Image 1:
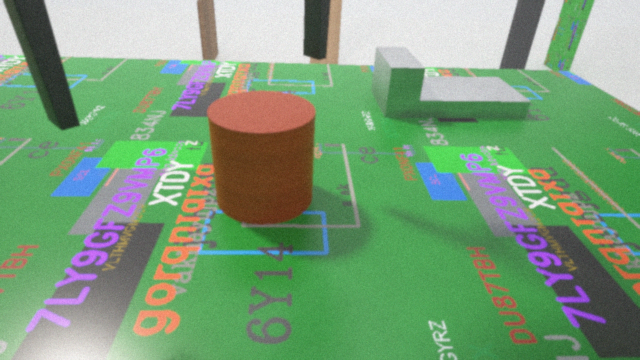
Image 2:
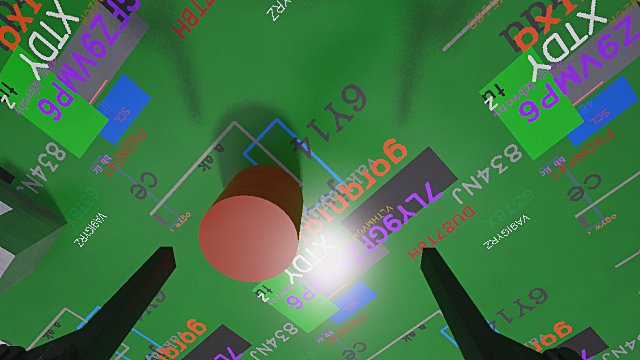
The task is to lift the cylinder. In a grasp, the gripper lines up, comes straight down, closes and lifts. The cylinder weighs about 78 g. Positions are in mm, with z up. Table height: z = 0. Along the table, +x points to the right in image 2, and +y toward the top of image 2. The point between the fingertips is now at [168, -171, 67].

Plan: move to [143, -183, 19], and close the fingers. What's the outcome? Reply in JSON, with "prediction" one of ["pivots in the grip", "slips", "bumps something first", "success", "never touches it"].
{"prediction": "success"}

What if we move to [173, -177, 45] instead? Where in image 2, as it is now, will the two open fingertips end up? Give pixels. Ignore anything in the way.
[206, 242] and [417, 243]

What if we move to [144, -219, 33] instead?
[172, 295] and [353, 295]

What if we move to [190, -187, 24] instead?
[252, 238] and [435, 239]

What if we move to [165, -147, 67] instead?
[159, 208] and [422, 208]
